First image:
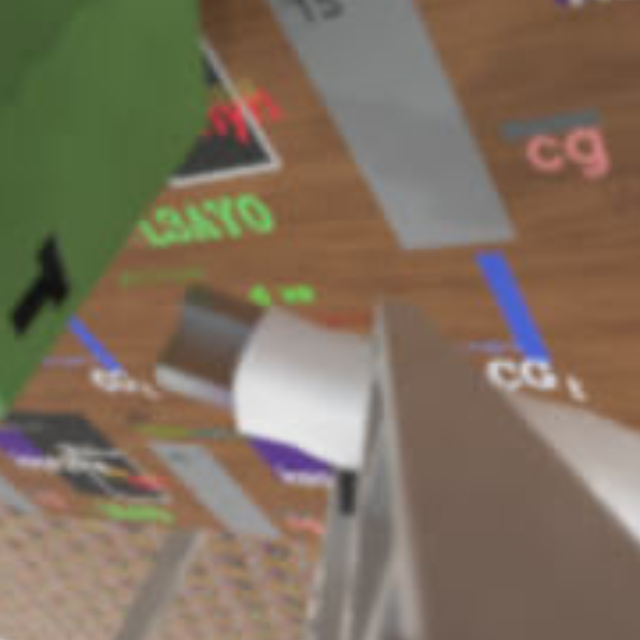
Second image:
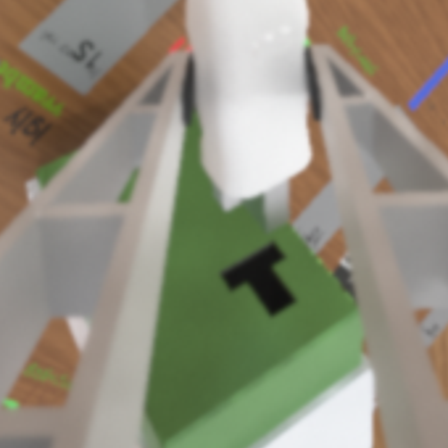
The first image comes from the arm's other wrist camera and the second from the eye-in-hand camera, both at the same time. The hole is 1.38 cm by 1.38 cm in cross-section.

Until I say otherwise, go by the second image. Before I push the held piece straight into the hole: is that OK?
Yes. It's lined up and straight, so push it straight in.
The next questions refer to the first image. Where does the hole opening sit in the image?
x=39, y=294
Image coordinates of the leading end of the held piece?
x=176, y=341
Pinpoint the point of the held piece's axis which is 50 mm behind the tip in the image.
x=490, y=450
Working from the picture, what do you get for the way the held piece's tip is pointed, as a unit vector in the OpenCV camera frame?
[-0.93, -0.32, 0.15]
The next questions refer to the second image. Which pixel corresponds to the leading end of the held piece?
x=259, y=205
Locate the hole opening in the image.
x=264, y=281
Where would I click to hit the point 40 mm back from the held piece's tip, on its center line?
x=248, y=44
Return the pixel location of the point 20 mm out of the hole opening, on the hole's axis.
x=260, y=217
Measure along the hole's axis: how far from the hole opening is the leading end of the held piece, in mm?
24 mm
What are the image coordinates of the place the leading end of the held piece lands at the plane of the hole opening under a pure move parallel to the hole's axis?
x=264, y=282
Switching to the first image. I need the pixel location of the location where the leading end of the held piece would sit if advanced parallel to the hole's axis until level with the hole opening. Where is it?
x=39, y=293
